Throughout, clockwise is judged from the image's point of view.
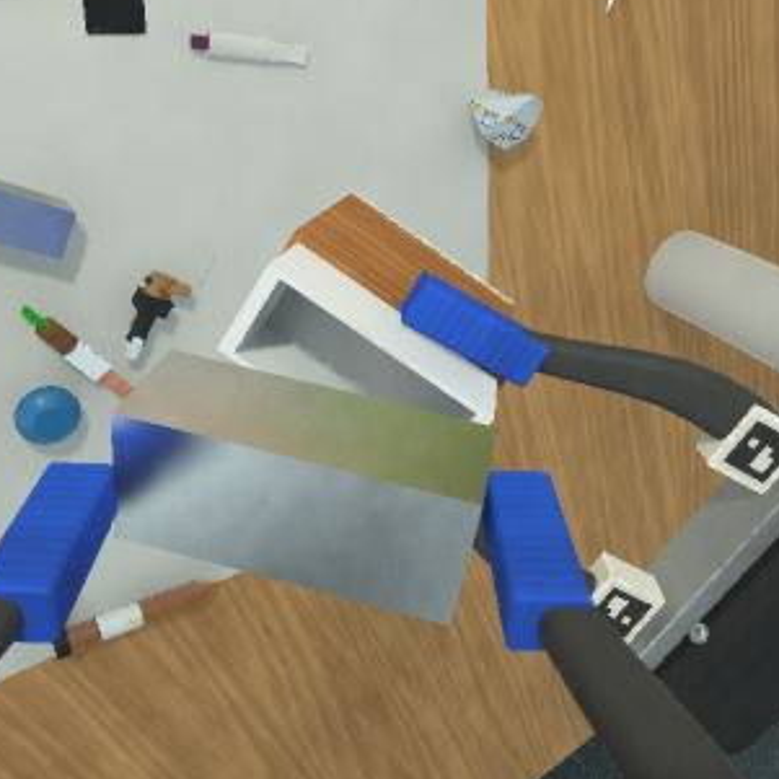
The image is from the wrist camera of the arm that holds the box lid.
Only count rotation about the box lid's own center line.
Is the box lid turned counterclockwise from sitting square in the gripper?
No
